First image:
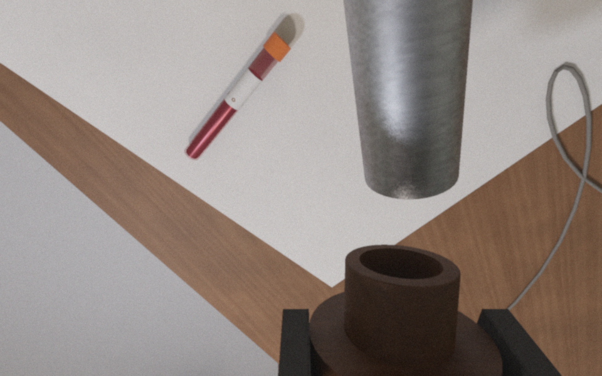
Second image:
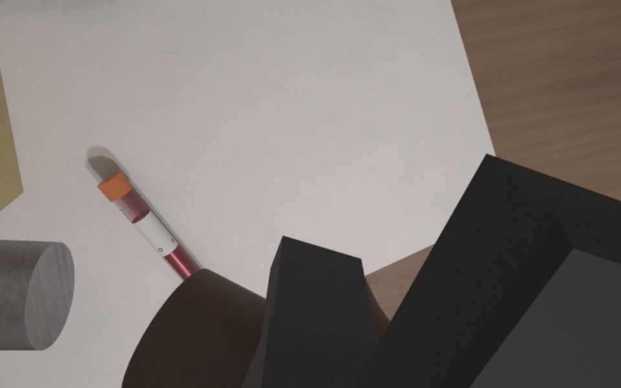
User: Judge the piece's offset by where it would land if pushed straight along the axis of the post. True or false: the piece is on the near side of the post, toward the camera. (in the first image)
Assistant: True
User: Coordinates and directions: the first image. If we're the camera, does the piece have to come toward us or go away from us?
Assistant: away from us
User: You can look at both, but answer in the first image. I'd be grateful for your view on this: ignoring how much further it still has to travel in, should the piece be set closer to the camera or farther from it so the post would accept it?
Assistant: farther
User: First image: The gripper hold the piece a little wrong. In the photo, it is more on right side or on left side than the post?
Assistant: Left side
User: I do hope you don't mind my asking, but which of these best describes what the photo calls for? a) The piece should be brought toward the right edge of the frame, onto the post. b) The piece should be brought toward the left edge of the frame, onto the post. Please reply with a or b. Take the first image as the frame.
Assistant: a
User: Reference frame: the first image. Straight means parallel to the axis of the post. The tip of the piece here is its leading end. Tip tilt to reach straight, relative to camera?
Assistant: 27° toward the camera.
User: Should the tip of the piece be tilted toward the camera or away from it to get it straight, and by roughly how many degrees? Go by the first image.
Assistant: Toward the camera, 27°
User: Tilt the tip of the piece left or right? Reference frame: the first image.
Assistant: Left
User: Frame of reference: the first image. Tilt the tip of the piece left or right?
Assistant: Left
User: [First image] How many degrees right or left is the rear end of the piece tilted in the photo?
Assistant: 5° left.
